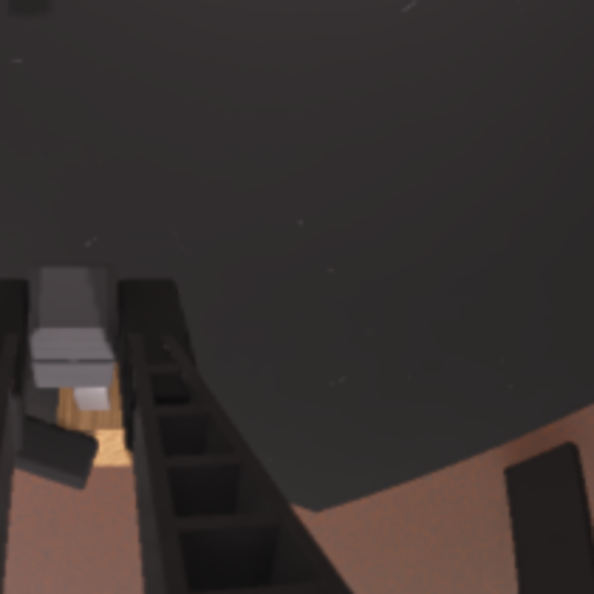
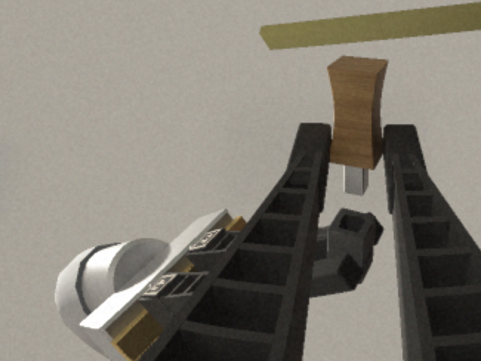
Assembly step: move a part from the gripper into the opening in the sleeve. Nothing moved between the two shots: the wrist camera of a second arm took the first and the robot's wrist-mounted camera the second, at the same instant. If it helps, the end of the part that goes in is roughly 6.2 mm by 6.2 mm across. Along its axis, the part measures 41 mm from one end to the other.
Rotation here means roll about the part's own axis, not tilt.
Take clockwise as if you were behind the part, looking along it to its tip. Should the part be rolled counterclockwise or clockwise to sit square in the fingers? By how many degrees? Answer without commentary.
counterclockwise, 16.6°

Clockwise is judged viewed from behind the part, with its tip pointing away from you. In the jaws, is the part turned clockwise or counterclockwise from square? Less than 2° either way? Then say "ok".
clockwise

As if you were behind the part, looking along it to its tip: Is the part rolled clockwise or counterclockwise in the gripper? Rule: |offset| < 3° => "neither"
clockwise

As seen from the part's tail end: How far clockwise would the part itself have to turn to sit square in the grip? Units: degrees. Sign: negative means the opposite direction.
-16.6

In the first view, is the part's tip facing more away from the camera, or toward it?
toward
